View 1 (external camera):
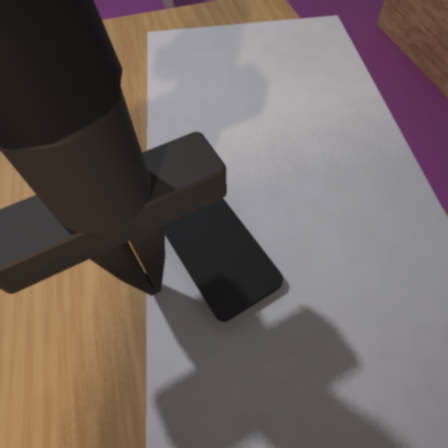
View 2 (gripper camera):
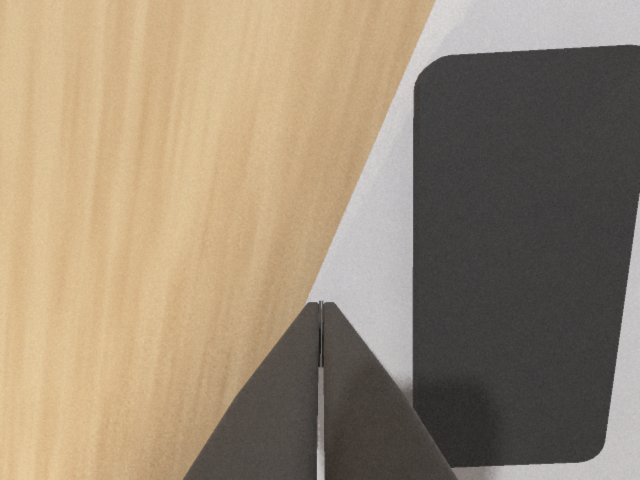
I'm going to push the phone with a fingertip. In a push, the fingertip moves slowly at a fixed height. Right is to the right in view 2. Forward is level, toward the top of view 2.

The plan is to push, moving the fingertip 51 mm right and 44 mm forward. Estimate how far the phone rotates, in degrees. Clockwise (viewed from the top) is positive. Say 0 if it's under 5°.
18

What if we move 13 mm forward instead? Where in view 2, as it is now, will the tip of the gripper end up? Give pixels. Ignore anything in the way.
(321, 288)
